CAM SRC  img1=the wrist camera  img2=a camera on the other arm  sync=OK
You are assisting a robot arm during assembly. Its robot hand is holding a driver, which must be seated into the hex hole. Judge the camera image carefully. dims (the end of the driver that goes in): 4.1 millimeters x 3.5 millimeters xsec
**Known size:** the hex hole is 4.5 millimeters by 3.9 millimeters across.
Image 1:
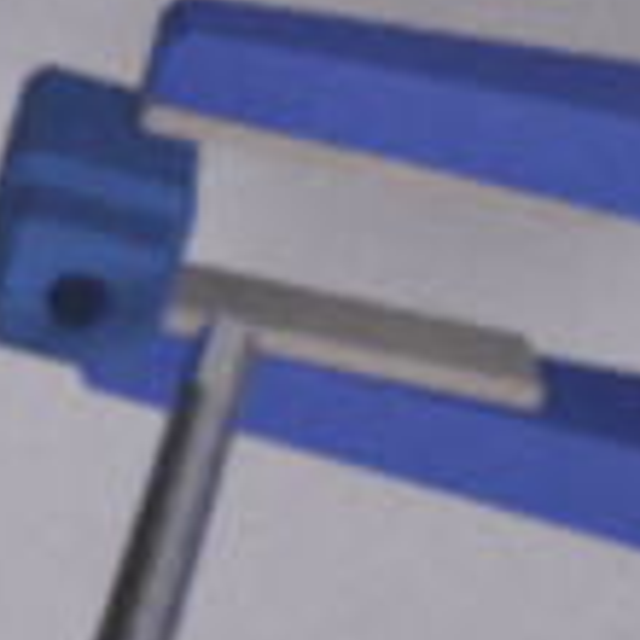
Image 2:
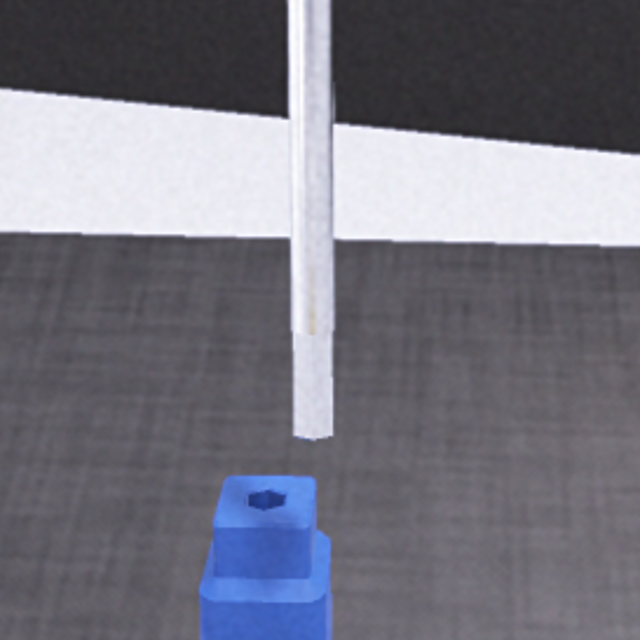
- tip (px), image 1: [227, 340]
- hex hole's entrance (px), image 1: [77, 301]
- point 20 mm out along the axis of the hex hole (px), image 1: [57, 453]
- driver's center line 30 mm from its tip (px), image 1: [152, 585]
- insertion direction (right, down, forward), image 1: [0.00, -0.28, 0.96]
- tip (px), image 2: [314, 434]
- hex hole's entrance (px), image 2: [265, 498]
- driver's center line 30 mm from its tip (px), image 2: [311, 112]
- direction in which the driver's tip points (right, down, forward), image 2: [0.01, 1.00, 0.09]
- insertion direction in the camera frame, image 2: [0.00, 0.98, 0.21]
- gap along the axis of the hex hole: 0.011 m
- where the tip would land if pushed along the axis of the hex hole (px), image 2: [315, 544]
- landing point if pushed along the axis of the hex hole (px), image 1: [229, 261]
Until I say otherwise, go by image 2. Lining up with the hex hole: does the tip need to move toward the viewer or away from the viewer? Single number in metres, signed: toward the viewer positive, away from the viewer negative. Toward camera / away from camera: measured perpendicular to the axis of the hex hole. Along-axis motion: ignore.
-0.009
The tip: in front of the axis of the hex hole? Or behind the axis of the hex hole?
in front
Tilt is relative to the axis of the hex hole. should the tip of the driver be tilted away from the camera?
yes
